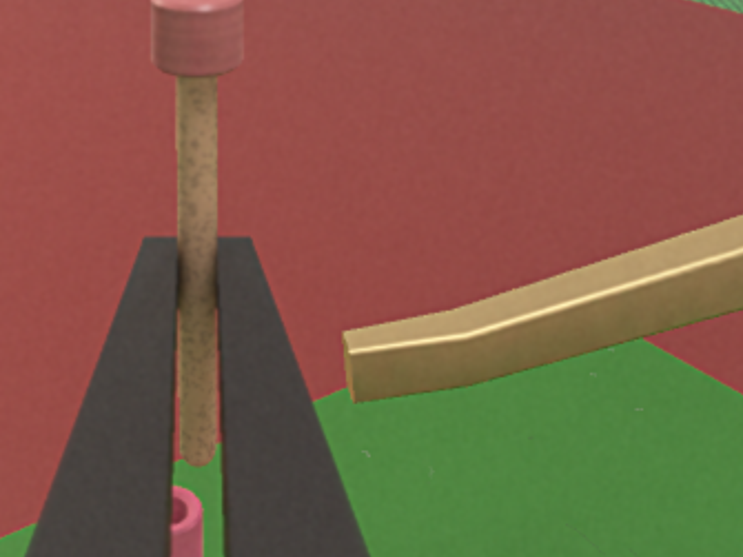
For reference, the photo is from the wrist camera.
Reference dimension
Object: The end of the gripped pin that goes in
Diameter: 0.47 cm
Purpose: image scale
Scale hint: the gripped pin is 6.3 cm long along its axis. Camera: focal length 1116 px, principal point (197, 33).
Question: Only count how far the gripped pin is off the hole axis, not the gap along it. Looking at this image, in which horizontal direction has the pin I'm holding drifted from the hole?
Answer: To the right.
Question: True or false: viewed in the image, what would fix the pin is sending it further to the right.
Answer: False
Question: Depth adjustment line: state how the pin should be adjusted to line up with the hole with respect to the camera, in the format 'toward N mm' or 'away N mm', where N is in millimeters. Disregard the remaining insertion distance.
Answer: toward 1.6 mm
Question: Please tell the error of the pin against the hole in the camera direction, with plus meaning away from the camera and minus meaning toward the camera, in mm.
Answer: +1.6 mm
